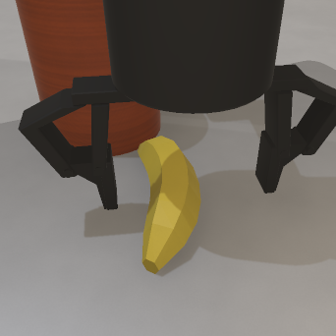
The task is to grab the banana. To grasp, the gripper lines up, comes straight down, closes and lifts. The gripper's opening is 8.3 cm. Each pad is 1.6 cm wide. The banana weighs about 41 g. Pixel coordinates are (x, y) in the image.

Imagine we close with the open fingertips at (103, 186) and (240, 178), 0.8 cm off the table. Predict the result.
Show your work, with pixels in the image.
Way in: clear.
The fingers overlap it by 1.6 cm from their tips.
Width at the pads: 2.9 cm
Once gripped, the pads press on it head-on.
Weight: about 41 g
Center of mass: (168, 186), 0.7 cm horizontally from the middle of where it's gripped
The pads can hold that.
Answer: It's held firmly, and lifts cleanly.
